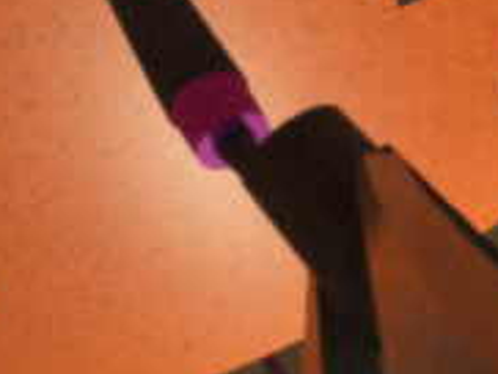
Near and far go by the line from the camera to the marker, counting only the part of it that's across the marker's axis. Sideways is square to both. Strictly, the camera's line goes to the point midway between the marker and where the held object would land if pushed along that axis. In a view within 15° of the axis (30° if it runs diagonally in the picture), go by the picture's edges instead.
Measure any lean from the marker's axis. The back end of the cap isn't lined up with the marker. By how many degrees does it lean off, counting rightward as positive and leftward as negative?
+4°
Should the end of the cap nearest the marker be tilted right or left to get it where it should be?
right
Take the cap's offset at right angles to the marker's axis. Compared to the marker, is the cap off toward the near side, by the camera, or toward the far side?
Toward the near side, 2.0 mm.
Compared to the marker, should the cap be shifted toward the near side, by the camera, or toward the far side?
Toward the far side, 2.0 mm.
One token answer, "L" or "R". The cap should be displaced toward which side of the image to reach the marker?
L
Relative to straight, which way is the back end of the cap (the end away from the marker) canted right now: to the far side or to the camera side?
Far side
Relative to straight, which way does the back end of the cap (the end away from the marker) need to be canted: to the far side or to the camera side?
Camera side
